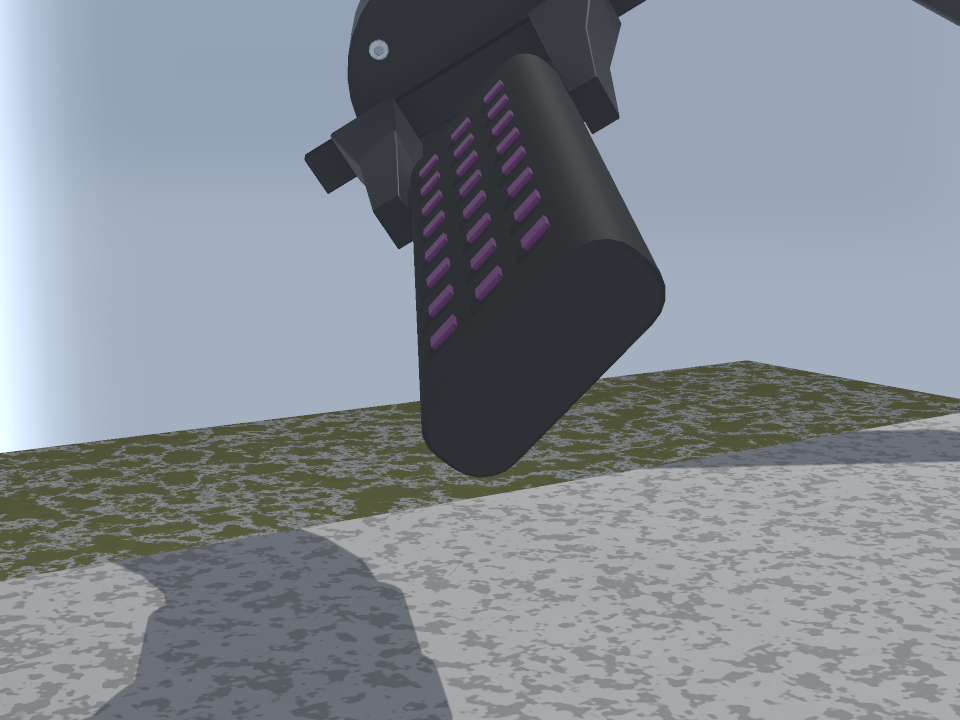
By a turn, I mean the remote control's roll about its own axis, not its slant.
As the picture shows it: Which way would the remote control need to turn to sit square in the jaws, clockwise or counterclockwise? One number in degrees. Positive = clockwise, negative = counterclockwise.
17.9
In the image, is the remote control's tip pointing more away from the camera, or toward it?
toward
